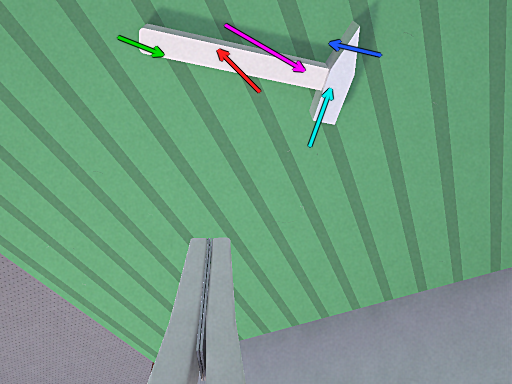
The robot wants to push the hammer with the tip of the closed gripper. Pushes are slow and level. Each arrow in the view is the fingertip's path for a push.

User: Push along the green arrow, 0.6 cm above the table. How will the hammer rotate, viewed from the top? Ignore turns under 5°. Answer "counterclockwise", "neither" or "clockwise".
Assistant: neither

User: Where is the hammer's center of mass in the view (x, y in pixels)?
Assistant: (323, 80)
